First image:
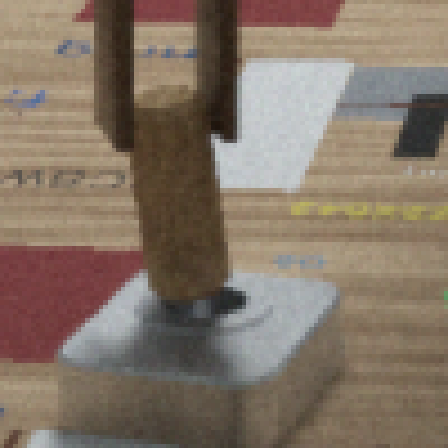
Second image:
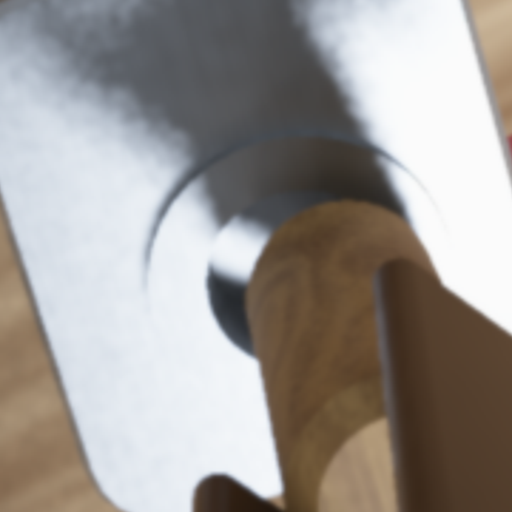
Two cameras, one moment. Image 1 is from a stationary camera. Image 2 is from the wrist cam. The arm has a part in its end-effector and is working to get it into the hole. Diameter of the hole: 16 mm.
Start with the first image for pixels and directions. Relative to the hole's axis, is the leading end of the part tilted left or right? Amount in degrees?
right, 6°
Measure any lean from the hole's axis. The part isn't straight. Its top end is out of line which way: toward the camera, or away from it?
toward
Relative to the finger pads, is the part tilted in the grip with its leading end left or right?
right
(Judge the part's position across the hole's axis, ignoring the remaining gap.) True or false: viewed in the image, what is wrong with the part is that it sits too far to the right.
False
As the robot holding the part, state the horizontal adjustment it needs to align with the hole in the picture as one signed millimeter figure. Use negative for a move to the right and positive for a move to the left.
-3 mm
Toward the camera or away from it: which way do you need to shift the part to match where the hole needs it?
Toward
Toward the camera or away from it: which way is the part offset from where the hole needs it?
Away
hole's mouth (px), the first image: [205, 301]
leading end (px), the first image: [191, 289]
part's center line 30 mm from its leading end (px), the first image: [169, 140]
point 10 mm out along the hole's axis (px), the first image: [203, 250]
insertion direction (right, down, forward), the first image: [0.02, 0.97, 0.25]
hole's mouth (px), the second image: [301, 281]
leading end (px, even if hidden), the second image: [340, 286]
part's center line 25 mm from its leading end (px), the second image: [381, 413]
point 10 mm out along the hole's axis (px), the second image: [306, 336]
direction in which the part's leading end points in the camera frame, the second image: [-0.14, -0.09, 0.99]
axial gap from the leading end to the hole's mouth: 2 mm
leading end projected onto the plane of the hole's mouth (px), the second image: [338, 277]
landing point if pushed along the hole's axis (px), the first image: [191, 298]
